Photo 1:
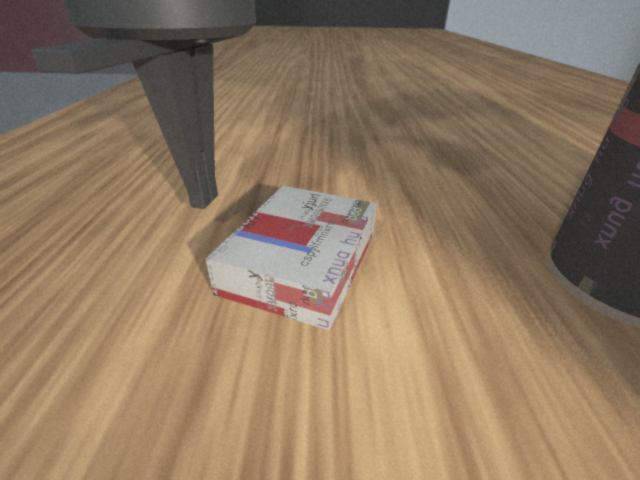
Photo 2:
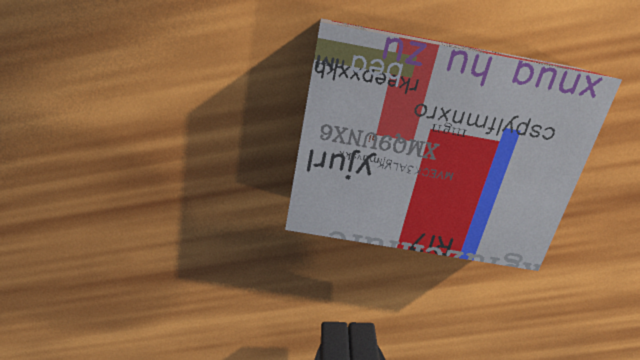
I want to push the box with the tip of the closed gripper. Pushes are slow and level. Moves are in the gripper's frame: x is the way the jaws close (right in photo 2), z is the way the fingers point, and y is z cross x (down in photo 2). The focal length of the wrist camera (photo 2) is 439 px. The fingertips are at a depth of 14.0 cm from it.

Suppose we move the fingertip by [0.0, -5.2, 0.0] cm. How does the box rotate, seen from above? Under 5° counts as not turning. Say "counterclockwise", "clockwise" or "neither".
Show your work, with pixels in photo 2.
The push goes from [347, 332] to [355, 182].
In photo 2, it goes mostly up.
The center of mass is at [432, 147]. Projected to the push's height, it's at [436, 154].
The push's line passes left of the center of mass.
Pushing up, left of the center of mass, turns it clockwise.
Answer: clockwise
